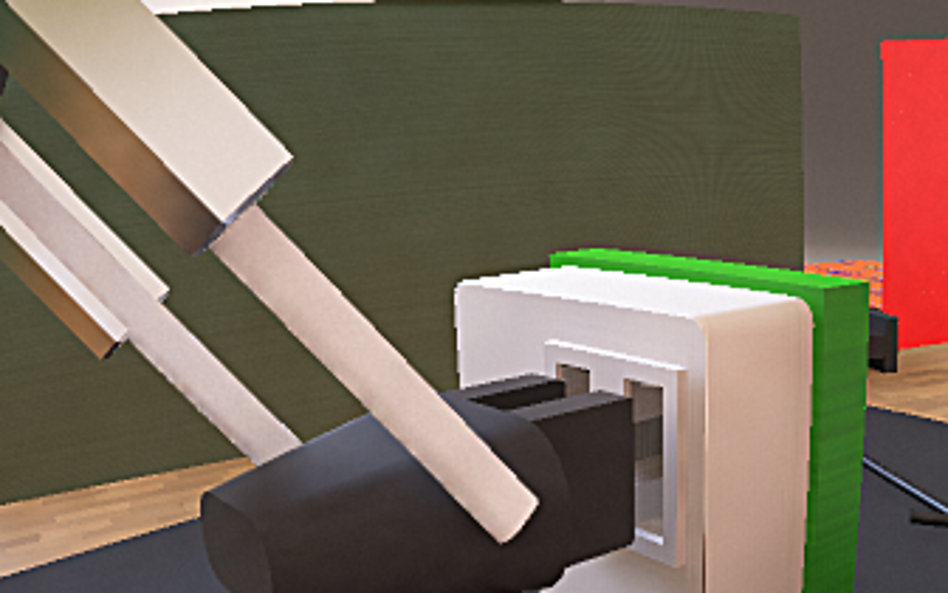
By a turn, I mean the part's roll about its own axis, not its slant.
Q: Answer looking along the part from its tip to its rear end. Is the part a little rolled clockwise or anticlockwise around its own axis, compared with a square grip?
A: Anticlockwise
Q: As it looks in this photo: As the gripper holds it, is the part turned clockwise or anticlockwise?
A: Clockwise
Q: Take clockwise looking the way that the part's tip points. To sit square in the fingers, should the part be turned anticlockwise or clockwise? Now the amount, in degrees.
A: 21° anticlockwise
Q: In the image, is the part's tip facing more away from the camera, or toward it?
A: Away
